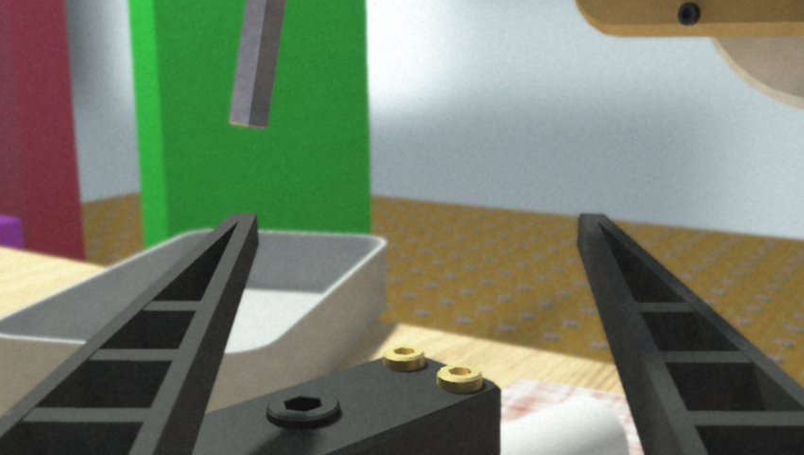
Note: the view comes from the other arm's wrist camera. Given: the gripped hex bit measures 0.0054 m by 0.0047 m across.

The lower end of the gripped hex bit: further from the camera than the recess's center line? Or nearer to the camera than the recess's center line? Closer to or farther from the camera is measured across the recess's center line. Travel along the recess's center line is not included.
Nearer
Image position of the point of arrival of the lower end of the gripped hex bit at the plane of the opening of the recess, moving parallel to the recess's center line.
[260, 419]
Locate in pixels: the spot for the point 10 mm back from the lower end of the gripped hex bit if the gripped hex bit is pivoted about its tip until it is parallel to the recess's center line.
[244, 44]
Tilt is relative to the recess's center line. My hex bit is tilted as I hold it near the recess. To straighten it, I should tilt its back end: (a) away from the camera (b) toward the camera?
b
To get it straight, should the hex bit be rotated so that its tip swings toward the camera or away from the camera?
Away from the camera
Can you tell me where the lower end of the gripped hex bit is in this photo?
[247, 126]
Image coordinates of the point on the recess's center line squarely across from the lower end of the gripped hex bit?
[293, 121]
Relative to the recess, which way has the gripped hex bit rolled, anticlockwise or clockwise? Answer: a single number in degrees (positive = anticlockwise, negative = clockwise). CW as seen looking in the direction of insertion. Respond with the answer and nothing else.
-3
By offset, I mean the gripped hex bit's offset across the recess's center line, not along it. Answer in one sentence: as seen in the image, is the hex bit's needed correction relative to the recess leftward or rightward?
Its needed correction is rightward.
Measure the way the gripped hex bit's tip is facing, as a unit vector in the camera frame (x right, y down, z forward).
[-0.16, 0.98, 0.12]
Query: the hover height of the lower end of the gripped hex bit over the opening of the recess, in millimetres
39.2
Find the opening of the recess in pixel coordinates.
[303, 403]
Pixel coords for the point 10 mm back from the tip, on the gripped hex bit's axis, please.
[259, 45]
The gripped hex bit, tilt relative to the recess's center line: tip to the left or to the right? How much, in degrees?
11° left
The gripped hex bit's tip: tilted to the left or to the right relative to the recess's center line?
Left
